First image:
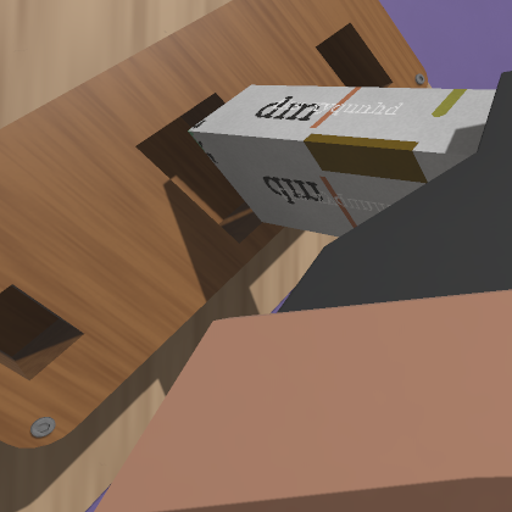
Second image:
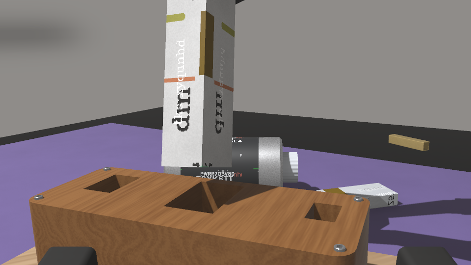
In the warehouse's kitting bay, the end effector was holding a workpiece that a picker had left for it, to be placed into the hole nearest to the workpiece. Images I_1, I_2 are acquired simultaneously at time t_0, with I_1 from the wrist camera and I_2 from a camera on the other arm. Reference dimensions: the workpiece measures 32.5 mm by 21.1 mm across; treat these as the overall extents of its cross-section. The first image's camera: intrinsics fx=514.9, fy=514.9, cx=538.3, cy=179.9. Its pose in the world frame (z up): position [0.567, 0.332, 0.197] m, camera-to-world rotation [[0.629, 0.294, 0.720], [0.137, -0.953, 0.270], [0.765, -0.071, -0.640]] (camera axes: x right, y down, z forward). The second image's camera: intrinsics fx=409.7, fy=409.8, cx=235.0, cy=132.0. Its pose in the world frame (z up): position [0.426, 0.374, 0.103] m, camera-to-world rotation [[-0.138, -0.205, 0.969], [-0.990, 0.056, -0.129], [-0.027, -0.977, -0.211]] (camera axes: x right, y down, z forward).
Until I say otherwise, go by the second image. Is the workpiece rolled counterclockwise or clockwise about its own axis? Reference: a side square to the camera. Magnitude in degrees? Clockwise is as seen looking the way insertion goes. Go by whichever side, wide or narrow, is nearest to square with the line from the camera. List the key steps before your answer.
Across its leading end, its midline runs from (179,166) to (217,167)
Square to the camera, that would run from (176,166) to (219,167)
So it's rolled about 29° clockwise
Answer: clockwise, 29 degrees
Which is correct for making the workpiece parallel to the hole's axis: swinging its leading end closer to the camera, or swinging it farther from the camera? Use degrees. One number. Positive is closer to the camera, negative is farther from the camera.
-16
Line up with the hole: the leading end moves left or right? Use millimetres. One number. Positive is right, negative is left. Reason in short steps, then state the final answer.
Leading end at (198,166), hole at (206,195)
Gap along the axis ≈ 14.7 mm
Pushed straight in, it lands at (199,195)
Its miss has a component of 6.6 px left
Scale that way ≈ 2.03 px/mm
Offset = 6.6 / 2.03 = 3.3 mm
Answer: 3.3
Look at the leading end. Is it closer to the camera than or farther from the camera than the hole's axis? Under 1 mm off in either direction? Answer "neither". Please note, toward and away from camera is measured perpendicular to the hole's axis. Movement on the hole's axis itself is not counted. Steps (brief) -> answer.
The second image: leading end at (198,166), hole at (206,195)
The first image: leading end at (256,155), hole at (227,168)
Let g be the gap along the axis, d the offset away from the second image's camera, and s the offset to the right in the second image
s ≈ -3.2 mm
In the second image it looks 14.2 mm out along the axis: 0.93 g + 0.35 d = 14.2
In the first image it looks 7.8 mm out along the axis: 0.34 g + 0.77 d - 0.54 s = 7.8
Solving: g = 14.8 mm, d = 1.4 mm
Answer: farther
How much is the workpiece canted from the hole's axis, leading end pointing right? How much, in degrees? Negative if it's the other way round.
-4
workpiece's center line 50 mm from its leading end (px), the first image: (393,170)
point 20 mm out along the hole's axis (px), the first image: (255,162)
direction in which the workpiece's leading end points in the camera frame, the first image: [-0.89, -0.09, 0.44]
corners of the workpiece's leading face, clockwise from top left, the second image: (161,166), (195,166), (231,167), (201,167)
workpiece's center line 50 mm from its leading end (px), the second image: (201,65)
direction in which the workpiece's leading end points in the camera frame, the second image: [-0.02, 1.00, -0.07]
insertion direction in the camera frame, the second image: [0.03, 0.98, 0.21]
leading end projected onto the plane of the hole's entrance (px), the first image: (236,160)
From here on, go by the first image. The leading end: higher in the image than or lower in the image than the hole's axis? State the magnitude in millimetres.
higher, 1.8 mm
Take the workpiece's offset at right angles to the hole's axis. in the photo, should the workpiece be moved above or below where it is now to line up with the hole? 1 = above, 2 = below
2
